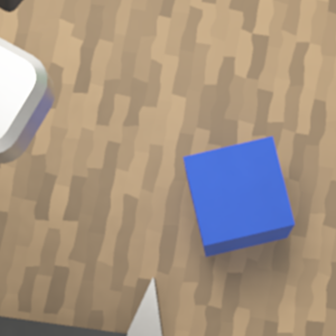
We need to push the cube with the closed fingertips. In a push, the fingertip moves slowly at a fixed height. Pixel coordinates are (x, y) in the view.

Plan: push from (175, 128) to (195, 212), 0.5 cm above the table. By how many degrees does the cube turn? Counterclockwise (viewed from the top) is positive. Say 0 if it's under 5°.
42
